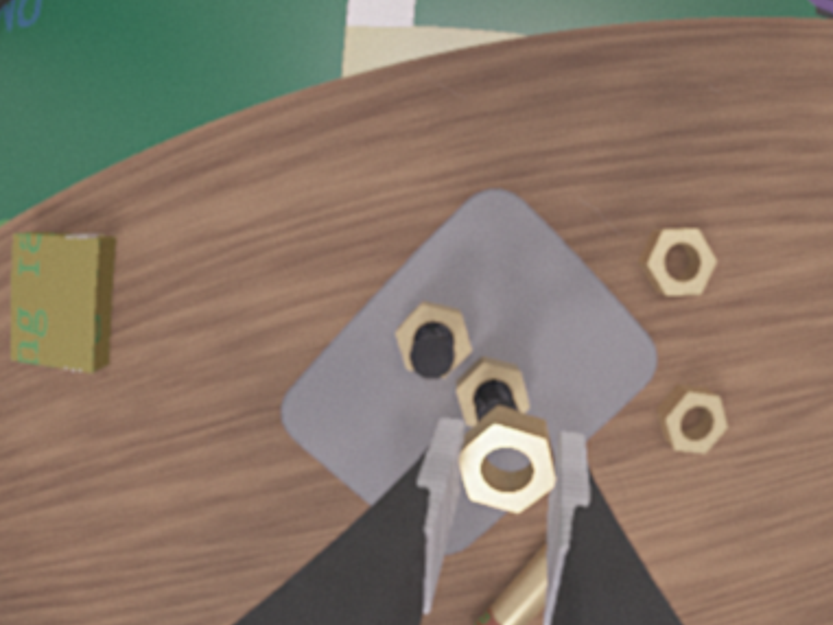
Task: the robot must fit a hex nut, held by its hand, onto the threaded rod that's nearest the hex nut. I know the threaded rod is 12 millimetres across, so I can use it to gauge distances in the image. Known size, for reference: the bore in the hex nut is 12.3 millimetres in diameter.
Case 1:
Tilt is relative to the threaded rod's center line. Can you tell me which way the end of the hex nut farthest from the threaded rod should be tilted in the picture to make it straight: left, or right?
Right
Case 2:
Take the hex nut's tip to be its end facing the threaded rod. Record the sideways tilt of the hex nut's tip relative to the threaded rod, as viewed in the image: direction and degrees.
Right, 10.7°
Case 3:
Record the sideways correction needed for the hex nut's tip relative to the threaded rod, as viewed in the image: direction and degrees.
Left, 10.7°
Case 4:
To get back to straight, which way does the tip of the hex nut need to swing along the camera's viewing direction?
Away from the camera
